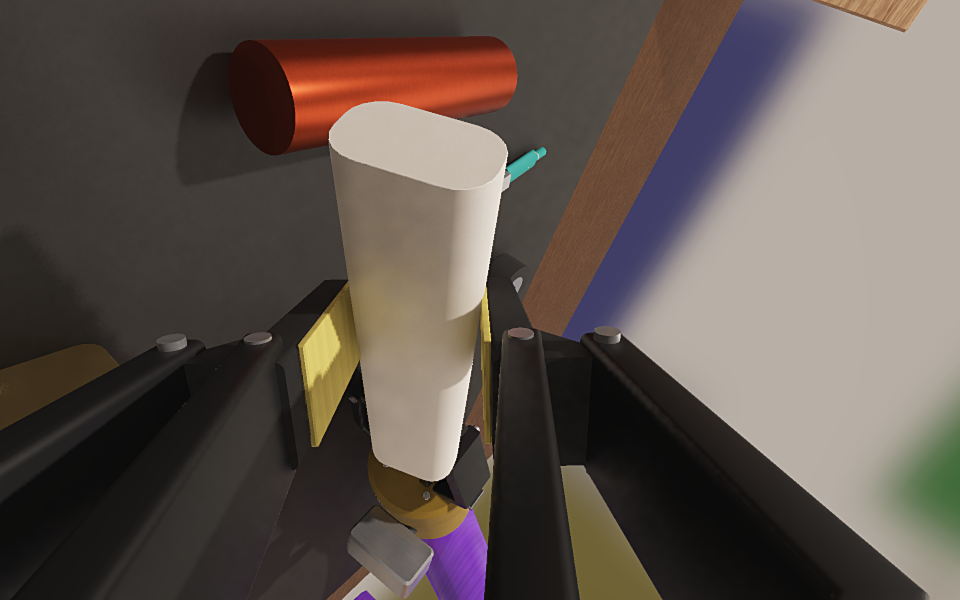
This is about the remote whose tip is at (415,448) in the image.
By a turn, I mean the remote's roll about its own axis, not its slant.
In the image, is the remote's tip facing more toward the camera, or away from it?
away
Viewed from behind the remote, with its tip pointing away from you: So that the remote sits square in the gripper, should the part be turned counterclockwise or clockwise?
counterclockwise
